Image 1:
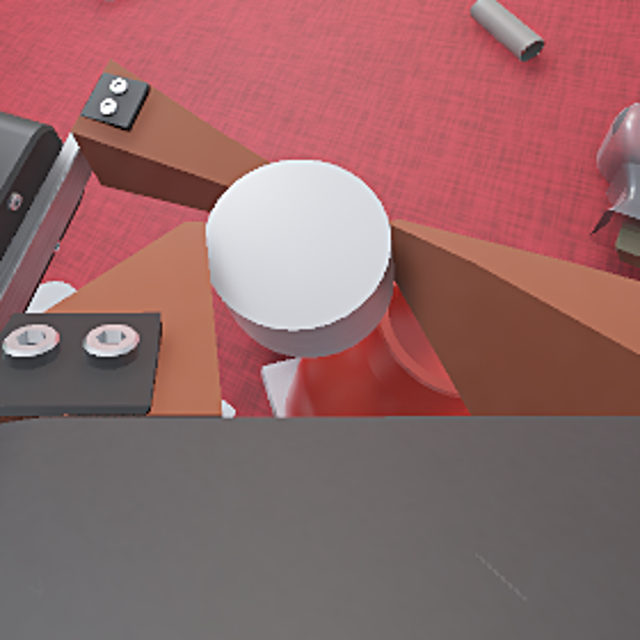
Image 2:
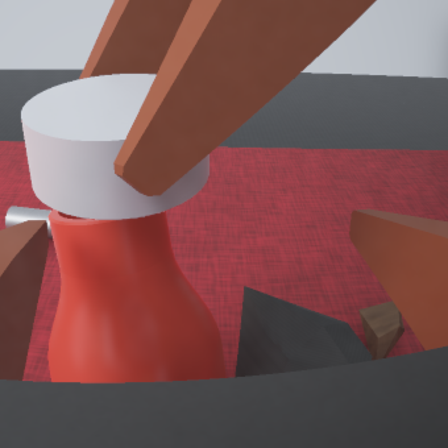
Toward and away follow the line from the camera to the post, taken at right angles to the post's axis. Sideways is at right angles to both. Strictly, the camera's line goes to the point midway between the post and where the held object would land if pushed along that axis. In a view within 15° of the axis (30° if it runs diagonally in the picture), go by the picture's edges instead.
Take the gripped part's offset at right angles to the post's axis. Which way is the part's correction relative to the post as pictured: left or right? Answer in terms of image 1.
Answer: Right

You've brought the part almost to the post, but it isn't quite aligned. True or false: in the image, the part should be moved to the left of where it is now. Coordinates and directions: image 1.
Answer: False

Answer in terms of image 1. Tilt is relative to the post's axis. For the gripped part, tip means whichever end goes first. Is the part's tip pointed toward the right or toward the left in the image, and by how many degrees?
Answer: Toward the right, 13°
